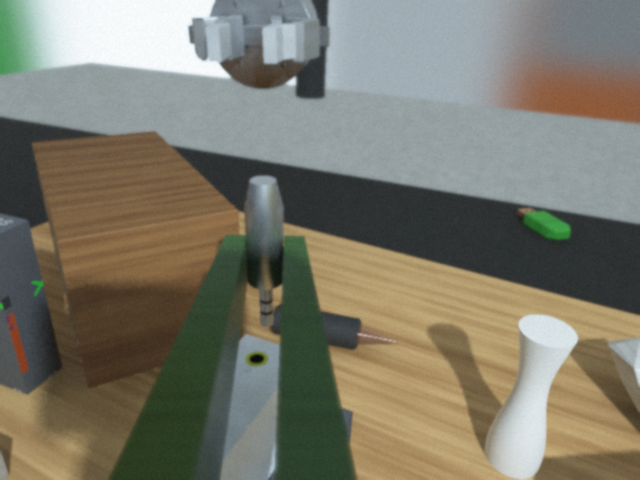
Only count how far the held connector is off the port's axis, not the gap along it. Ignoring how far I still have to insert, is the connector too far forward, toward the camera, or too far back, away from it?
It's too far back.
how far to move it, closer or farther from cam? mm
closer, 1.5 mm
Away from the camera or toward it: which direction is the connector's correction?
Toward the camera.
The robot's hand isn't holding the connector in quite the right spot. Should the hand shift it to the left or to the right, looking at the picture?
It should shift it to the left.
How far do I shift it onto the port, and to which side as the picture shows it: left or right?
2.9 mm to the left
